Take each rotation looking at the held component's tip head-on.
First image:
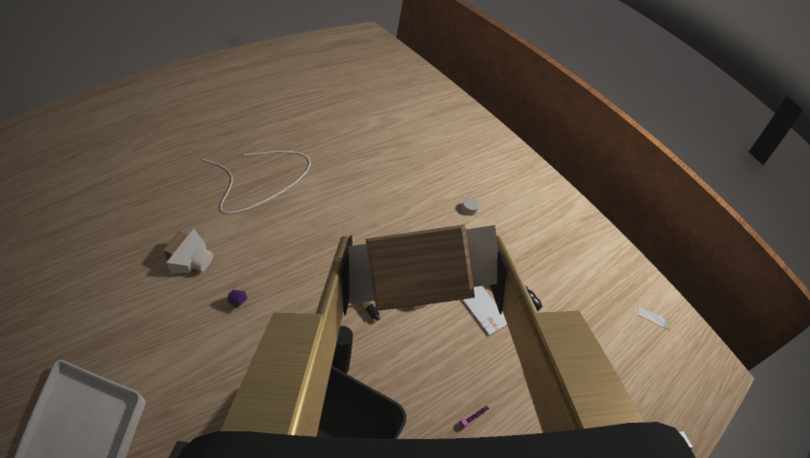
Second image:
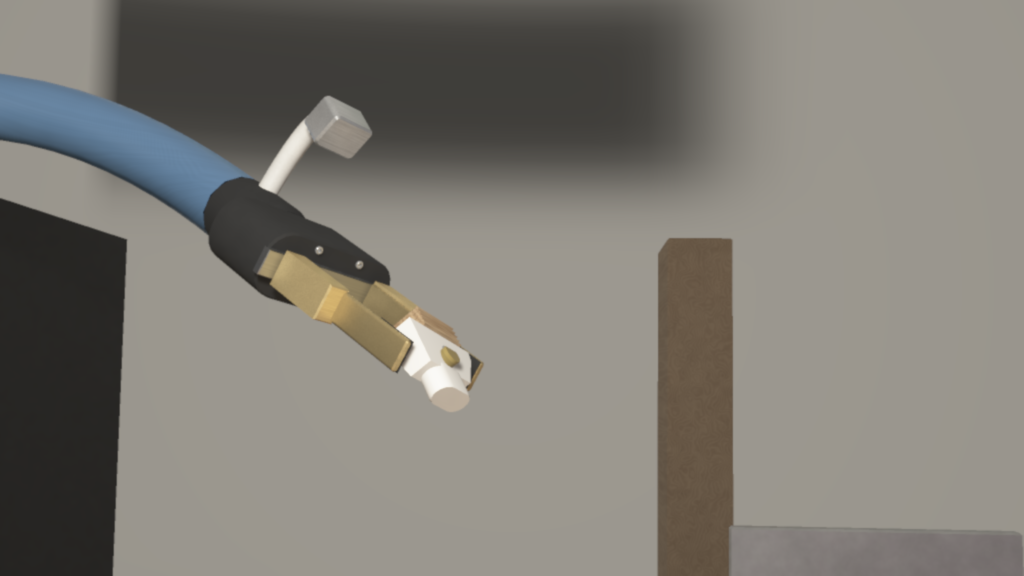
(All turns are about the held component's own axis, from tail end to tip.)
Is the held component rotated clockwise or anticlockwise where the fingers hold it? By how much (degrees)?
Clockwise, 8 degrees

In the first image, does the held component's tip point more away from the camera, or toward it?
Away
